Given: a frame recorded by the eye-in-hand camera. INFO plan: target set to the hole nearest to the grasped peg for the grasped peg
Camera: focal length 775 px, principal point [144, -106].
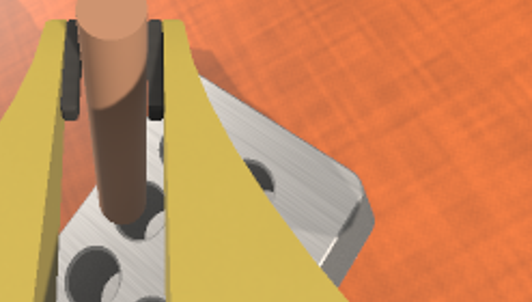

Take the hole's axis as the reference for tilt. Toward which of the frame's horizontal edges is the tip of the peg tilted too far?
Toward the bottom edge
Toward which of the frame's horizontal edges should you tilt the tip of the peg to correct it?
Toward the top edge
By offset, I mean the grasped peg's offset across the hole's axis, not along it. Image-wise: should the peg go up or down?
Up
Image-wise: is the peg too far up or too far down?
Too far down
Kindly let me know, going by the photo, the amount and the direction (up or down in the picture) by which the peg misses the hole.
Down, 1 mm
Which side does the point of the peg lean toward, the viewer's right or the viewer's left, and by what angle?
The viewer's left, 19°
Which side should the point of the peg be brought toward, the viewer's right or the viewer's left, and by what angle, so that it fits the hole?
The viewer's right, 19°
